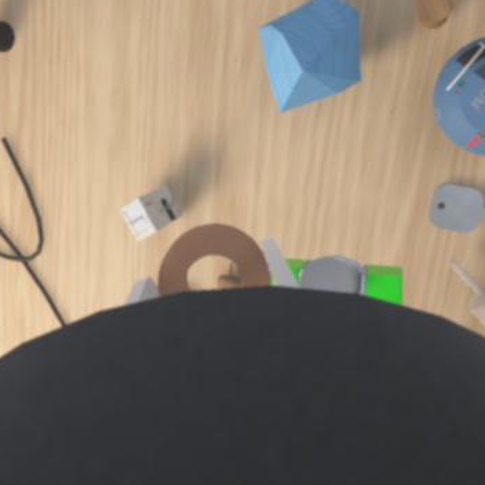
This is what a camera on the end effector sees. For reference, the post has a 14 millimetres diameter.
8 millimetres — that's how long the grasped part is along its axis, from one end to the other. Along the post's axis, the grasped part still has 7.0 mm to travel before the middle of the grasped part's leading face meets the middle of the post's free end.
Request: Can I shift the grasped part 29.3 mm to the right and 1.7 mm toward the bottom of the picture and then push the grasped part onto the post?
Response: Not yet. Tilt the grasped part's back end 16° to the left and 14° toward the top of the picture, pivoting on its leading end. Then make that move, and push it straight on.
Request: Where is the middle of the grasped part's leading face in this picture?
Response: [214, 276]
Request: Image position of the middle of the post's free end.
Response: [326, 283]
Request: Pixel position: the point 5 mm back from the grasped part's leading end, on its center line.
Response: [214, 281]
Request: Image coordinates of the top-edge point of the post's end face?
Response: [325, 257]
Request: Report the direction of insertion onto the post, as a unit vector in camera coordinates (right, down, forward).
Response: [0.32, 0.12, 0.94]
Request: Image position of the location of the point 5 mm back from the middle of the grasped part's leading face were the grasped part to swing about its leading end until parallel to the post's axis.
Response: [209, 276]
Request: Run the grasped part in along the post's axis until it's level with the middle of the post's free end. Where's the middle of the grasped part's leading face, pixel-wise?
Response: [222, 276]
